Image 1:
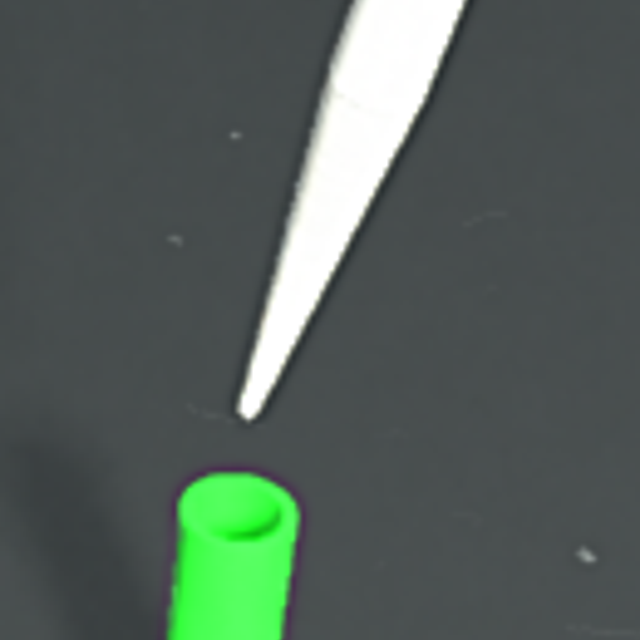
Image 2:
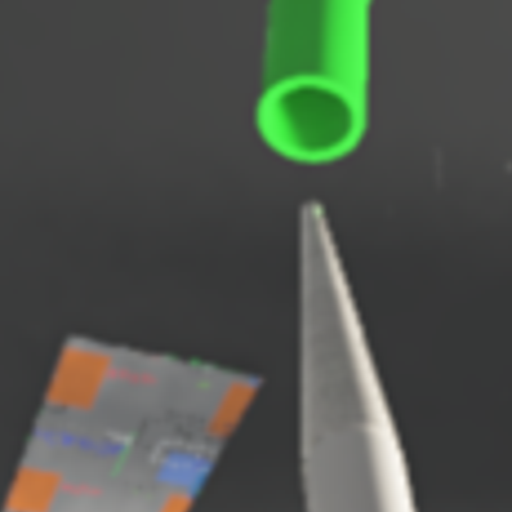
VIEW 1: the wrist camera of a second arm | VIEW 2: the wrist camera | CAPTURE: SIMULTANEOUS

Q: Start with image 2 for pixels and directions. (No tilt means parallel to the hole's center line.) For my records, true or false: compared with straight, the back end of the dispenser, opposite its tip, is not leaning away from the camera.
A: True

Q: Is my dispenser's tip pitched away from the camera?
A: Yes.

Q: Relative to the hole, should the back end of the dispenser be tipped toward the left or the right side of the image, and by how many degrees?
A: Toward the left side, 7 degrees
